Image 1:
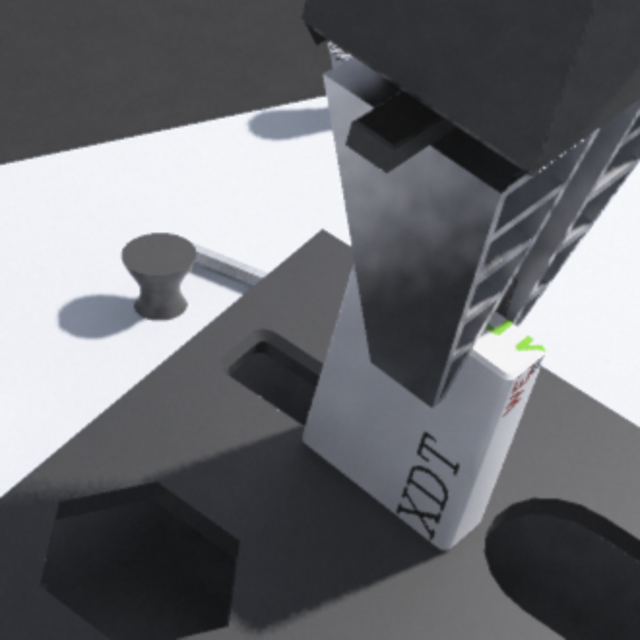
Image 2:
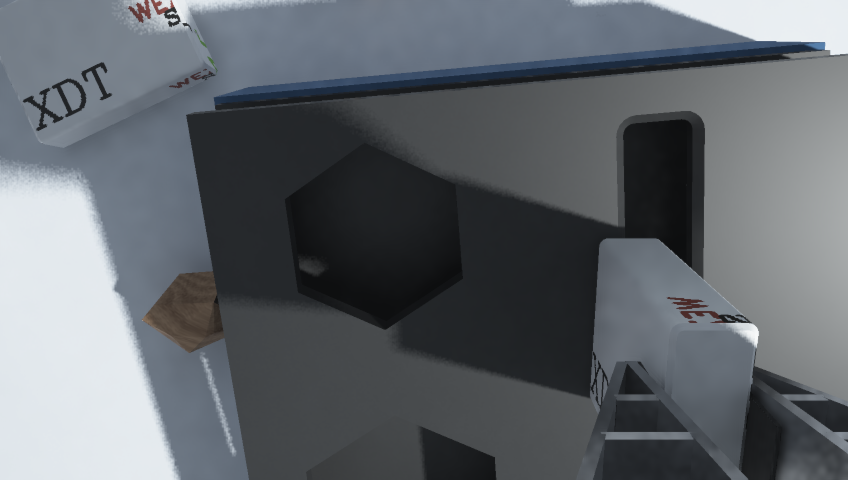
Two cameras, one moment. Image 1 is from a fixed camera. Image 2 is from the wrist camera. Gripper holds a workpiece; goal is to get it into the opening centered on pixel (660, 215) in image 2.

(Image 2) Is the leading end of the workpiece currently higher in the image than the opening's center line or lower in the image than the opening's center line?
Lower
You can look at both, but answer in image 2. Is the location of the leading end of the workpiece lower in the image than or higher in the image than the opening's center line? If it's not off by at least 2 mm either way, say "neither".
Lower
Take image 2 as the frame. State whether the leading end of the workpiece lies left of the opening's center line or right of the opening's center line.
Left
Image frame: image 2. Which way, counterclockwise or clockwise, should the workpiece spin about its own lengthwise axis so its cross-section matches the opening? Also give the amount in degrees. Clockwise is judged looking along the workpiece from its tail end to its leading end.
Counterclockwise, 5°
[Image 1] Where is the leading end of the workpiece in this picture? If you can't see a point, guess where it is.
(389, 480)
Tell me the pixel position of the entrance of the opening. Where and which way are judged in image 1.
(318, 398)
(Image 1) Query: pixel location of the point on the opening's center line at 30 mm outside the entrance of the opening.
(347, 302)
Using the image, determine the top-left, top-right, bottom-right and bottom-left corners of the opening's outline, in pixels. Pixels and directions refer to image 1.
(224, 365), (263, 332), (414, 431), (377, 468)
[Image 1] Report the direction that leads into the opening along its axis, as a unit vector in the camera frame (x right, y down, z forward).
[-0.16, 0.78, 0.61]
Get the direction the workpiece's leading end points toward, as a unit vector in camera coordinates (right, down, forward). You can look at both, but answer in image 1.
[-0.16, 0.78, 0.61]
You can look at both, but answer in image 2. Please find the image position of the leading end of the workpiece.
(624, 321)
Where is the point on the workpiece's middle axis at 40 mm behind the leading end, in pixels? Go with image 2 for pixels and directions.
(679, 402)
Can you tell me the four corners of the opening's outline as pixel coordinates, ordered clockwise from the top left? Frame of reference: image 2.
(625, 125), (695, 119), (694, 299), (628, 304)
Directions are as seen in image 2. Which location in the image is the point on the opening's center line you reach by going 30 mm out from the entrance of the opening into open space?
(709, 252)
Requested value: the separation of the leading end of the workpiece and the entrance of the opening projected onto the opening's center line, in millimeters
0.1 mm
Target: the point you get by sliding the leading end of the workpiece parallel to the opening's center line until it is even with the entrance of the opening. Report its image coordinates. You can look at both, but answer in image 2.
(623, 320)
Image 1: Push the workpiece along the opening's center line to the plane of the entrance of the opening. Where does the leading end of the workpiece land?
(389, 481)
